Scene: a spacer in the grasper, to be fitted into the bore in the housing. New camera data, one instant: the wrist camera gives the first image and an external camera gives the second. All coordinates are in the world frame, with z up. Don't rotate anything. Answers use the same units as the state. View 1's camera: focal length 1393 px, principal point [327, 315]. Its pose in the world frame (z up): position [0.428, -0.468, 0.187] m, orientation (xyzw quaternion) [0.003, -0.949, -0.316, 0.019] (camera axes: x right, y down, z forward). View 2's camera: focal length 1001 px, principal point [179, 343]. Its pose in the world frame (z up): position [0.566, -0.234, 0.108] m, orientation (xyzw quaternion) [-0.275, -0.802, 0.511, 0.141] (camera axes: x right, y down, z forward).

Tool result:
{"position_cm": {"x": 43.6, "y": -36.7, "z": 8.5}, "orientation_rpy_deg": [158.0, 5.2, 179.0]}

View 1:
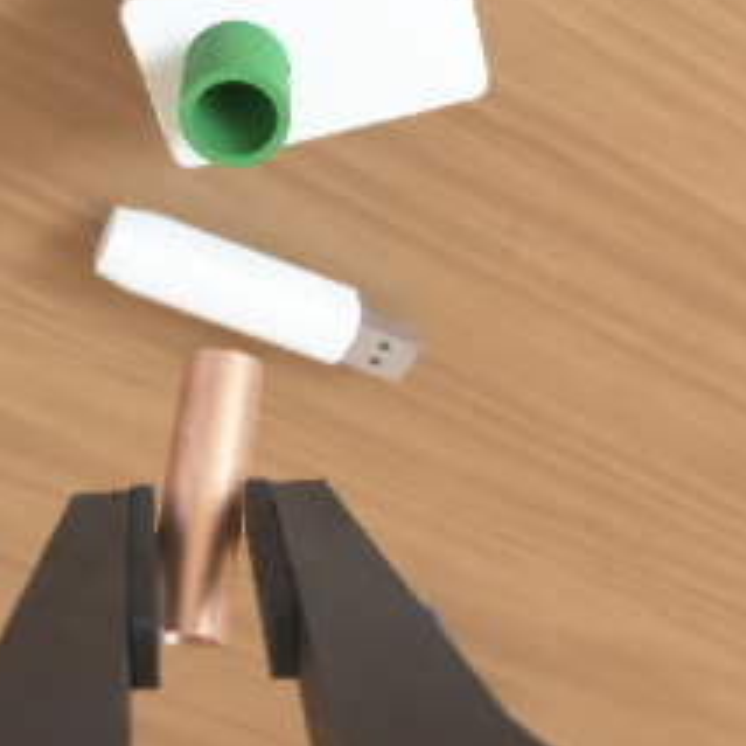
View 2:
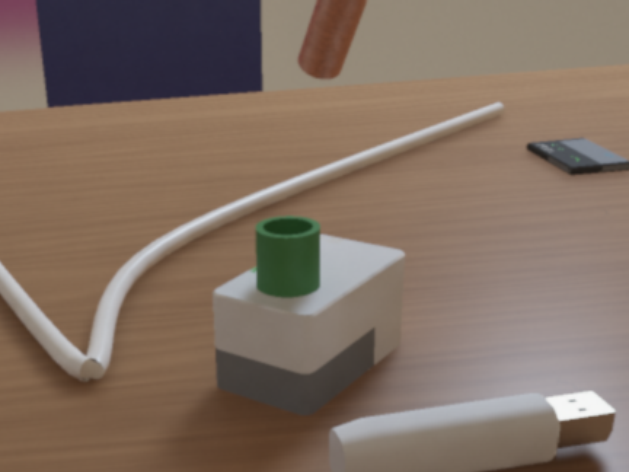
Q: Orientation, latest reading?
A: [158.0, 5.2, 179.0]
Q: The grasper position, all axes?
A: {"x": 43.6, "y": -36.7, "z": 8.5}
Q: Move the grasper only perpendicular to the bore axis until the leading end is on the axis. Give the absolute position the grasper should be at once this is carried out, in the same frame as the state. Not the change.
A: {"x": 43.5, "y": -37.7, "z": 8.5}
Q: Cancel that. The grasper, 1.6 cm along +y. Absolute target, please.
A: {"x": 43.6, "y": -35.1, "z": 8.5}
